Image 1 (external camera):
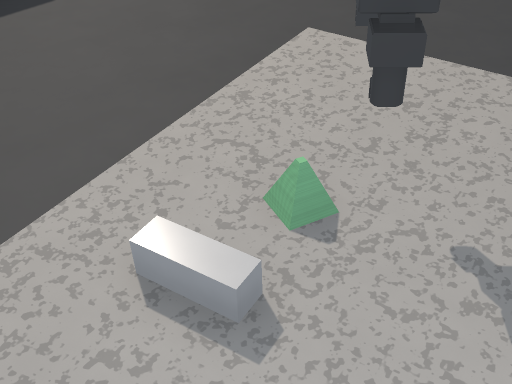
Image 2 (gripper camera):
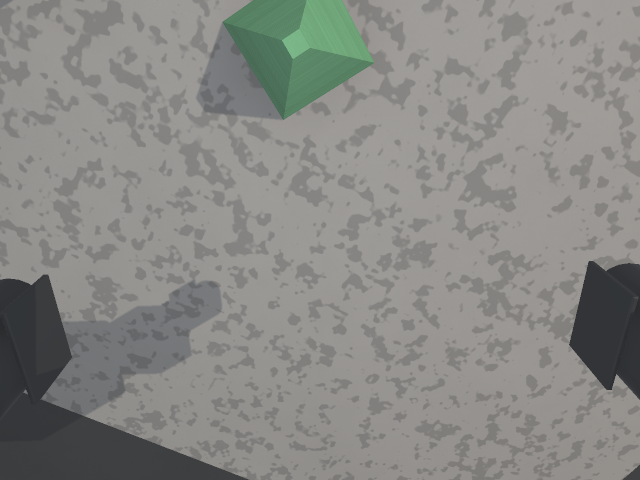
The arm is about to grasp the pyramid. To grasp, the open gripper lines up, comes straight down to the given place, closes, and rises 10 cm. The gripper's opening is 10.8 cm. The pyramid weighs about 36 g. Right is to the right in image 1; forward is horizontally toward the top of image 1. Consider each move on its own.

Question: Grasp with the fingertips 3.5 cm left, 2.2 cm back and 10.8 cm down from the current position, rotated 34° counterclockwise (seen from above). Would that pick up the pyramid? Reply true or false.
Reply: true

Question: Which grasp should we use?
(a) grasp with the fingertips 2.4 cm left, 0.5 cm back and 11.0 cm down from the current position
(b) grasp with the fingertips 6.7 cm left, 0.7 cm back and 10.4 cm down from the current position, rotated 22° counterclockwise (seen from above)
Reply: (b)

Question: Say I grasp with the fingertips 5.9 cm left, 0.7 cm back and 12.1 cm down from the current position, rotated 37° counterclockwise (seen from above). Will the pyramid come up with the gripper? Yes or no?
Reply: Yes

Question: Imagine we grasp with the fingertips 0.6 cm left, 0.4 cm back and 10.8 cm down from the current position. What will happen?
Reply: The fingers miss it, and close on air.

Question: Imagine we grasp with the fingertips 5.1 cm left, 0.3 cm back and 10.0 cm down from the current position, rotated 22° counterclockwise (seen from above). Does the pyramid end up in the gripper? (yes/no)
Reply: yes

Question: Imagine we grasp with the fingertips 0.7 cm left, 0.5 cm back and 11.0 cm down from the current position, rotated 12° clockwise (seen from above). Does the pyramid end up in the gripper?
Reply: No

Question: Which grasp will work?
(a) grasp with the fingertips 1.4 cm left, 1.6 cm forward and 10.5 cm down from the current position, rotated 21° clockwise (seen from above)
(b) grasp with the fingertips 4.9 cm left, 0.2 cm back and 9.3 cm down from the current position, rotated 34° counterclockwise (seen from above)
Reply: (b)

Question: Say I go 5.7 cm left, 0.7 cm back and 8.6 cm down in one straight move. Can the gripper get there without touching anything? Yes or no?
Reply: Yes

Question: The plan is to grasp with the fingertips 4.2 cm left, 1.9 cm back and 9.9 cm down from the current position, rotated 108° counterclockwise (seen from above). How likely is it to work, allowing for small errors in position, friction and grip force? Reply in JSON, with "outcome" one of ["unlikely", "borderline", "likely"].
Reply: {"outcome": "borderline"}
